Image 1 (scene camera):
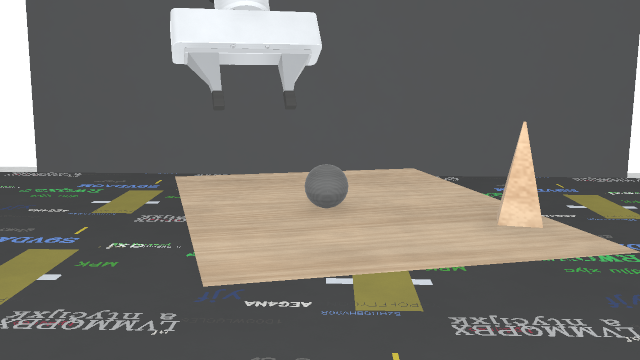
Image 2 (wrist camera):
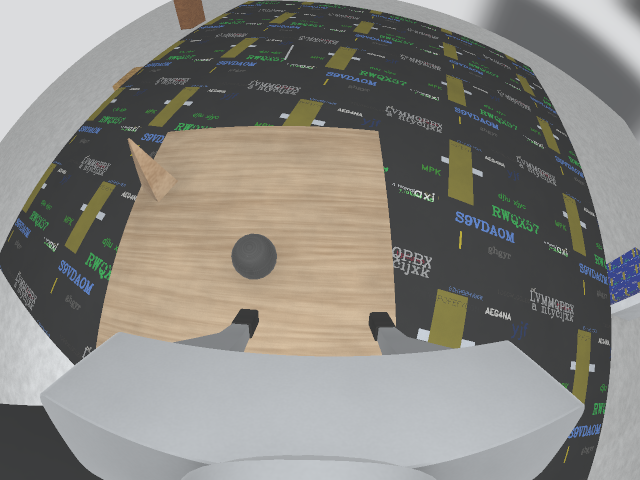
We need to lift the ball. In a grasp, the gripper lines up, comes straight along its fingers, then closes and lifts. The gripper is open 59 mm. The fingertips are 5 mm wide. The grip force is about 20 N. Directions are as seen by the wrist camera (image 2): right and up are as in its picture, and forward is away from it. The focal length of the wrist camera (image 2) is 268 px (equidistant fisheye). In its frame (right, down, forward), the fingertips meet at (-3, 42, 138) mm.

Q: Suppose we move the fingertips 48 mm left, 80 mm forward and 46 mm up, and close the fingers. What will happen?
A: It slips out as the fingers close.

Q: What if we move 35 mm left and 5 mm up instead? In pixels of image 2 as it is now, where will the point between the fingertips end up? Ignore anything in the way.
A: (249, 307)
